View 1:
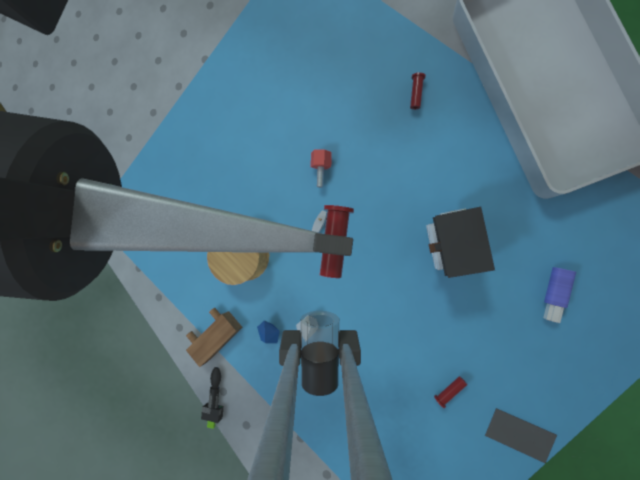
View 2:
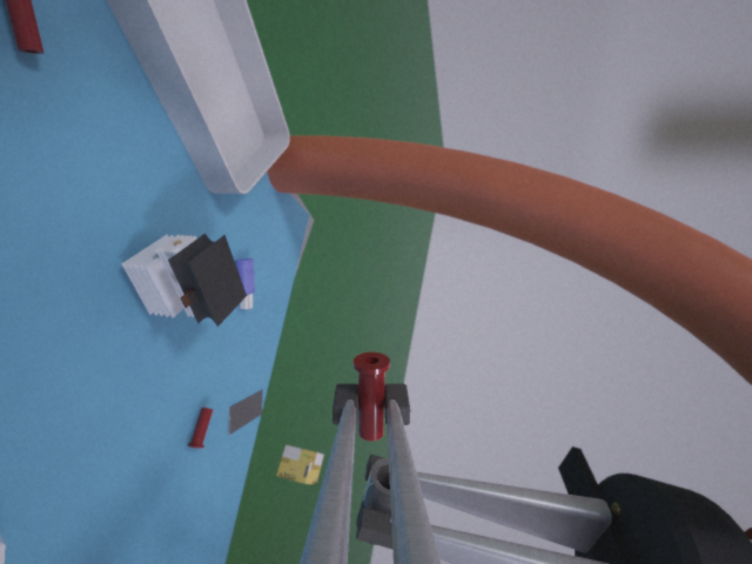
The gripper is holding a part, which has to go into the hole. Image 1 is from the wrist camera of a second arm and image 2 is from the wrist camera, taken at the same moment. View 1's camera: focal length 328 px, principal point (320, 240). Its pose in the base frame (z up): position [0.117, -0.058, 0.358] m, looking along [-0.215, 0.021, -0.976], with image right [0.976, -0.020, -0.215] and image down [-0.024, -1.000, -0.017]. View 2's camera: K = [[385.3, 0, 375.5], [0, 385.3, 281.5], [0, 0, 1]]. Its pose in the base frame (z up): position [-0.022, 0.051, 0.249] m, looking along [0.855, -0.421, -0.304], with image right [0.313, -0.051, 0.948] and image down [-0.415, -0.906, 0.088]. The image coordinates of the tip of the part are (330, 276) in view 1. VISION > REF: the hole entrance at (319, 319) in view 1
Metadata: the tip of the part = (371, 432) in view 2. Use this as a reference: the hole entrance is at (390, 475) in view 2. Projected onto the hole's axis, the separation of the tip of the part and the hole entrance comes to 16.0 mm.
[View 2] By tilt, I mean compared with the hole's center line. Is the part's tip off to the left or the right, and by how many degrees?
The right, 13°
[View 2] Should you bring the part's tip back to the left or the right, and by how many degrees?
The left, 13°
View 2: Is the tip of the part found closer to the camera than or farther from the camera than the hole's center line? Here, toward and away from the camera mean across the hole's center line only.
farther
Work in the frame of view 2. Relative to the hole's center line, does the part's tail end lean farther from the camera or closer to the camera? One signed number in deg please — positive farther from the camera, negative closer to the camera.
5
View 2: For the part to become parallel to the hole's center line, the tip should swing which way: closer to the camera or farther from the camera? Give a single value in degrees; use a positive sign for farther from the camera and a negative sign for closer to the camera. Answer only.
5
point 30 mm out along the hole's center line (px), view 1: (319, 254)
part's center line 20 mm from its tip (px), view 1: (335, 234)
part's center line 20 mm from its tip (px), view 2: (371, 389)
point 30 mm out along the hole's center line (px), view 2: (407, 423)
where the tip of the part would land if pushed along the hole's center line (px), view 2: (364, 459)
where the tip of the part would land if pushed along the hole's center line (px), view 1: (330, 307)
